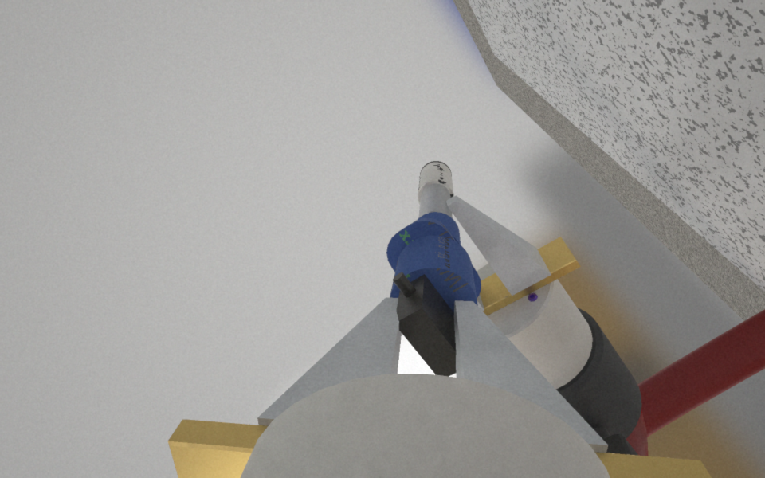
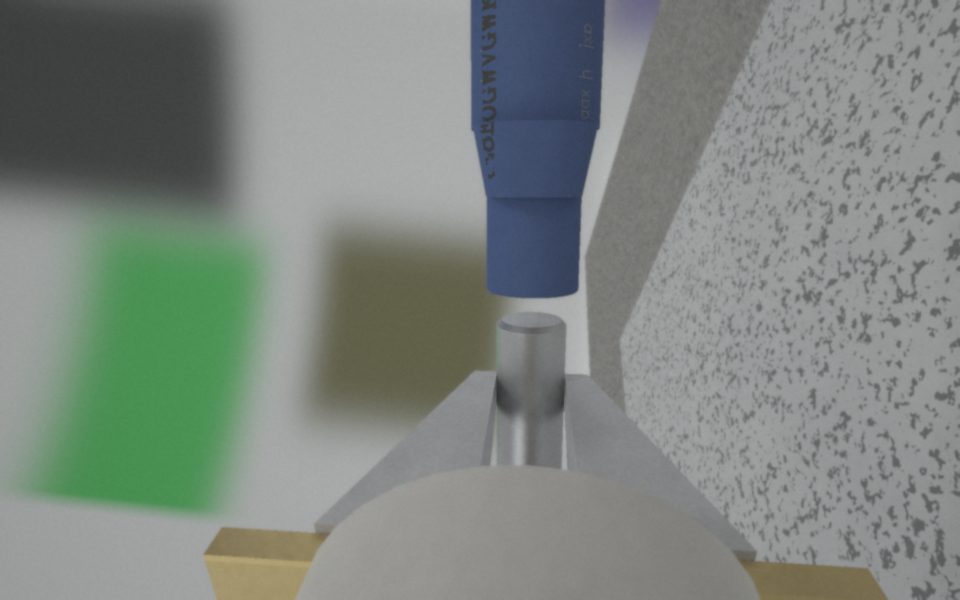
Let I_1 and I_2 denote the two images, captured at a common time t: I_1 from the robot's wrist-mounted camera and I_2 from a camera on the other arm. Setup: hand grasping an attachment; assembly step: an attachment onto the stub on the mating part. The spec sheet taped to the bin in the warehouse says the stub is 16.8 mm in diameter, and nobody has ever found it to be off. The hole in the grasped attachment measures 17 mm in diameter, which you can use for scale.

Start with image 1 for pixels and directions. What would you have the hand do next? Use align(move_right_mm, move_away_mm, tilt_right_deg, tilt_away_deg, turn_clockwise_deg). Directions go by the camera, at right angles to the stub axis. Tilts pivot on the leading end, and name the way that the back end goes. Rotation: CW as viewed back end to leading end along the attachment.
align(0.0, 0.1, 1, 1, 0)
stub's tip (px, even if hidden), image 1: [435, 228]
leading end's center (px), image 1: [435, 234]
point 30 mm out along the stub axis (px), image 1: [435, 256]
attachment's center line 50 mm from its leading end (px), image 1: [433, 287]
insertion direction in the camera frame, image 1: [0.11, -0.40, 0.91]
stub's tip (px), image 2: [531, 319]
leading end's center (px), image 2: [532, 289]
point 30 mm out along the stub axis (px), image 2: [533, 191]
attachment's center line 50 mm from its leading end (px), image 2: [536, 63]
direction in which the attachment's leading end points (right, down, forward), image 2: [0.00, 0.98, 0.21]
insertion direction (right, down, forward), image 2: [0.00, 0.97, 0.23]
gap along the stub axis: 7 mm
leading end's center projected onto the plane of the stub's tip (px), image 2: [531, 319]
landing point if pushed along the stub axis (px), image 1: [435, 228]
